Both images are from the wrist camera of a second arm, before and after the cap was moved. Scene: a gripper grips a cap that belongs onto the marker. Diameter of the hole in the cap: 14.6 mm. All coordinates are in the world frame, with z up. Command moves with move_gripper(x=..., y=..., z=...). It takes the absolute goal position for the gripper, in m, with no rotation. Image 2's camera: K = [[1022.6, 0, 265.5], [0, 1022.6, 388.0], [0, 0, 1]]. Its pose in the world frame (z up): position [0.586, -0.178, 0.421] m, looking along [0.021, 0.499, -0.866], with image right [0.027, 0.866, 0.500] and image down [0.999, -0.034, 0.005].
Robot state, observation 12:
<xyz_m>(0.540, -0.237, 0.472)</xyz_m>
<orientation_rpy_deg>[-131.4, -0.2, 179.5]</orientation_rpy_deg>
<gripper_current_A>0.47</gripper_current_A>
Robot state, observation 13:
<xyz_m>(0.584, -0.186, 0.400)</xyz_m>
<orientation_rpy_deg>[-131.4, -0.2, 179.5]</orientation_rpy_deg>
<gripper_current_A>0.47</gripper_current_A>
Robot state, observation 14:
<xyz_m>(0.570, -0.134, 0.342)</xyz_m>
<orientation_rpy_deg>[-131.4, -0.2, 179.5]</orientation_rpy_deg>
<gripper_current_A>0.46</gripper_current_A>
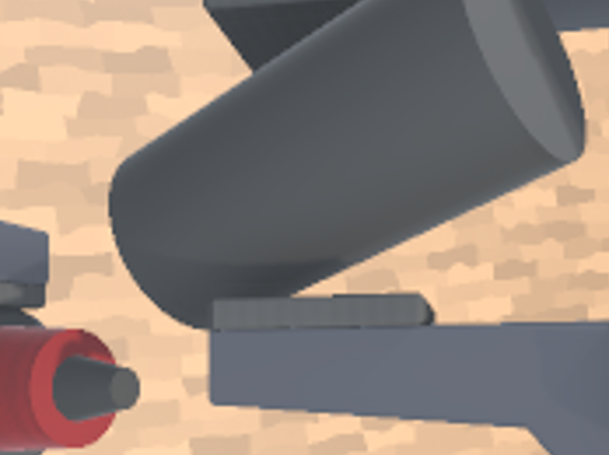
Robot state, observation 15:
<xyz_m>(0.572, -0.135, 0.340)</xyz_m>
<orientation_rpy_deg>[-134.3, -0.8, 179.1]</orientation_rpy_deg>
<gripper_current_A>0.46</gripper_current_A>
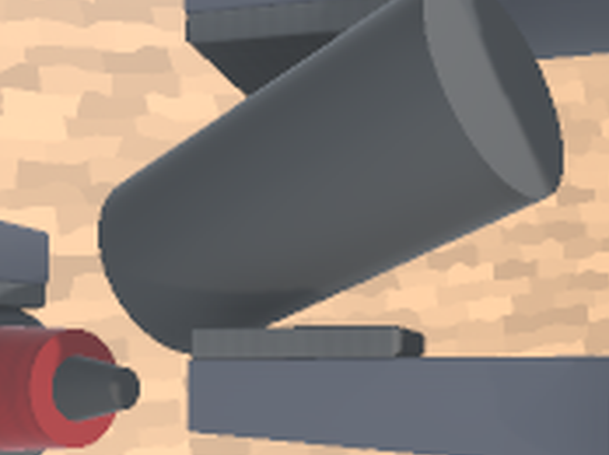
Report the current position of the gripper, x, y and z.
(0.572, -0.135, 0.340)
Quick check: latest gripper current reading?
0.46 A
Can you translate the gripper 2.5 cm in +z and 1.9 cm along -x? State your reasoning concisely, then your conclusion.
Now at (0.572, -0.135, 0.340)
Move by (-0.019, 0.000, 0.025)
x: 0.572 - 0.019 = 0.553
y: -0.135 + 0.000 = -0.135
z: 0.340 + 0.025 = 0.365
=> move_gripper(x=0.553, y=-0.135, z=0.365)
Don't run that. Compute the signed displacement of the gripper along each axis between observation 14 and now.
(0.002, -0.001, -0.002)
